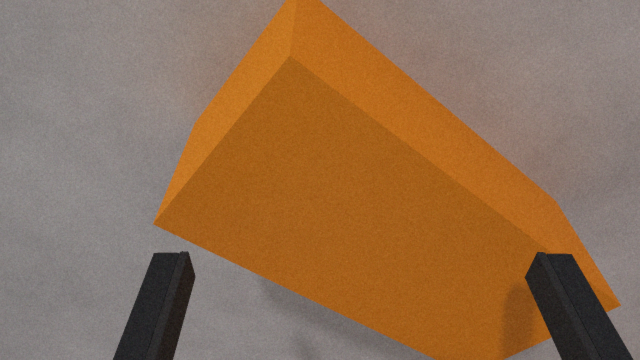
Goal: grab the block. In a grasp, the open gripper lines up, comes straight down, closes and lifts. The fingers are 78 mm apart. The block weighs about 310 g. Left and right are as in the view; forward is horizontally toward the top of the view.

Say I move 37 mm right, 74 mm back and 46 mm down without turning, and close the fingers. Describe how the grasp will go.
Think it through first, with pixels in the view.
Open fingertips: (337, 290) and (521, 290)
Their height above the table: 14 mm
Way in: clear.
The fingers overlap it by 33 mm from their tips.
They meet a corner or a slope.
That's too steep for friction to hold.
Answer: It slips out as the fingers close.

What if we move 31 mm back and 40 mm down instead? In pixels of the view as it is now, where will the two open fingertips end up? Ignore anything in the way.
(235, 228) and (458, 229)

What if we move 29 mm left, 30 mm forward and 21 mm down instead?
(58, 101) and (407, 103)

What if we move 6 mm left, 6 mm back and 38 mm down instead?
(204, 177) and (456, 178)

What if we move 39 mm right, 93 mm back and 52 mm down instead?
(339, 304) and (508, 304)

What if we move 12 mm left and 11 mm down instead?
(153, 227) and (465, 228)

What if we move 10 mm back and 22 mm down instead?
(216, 226) and (490, 227)
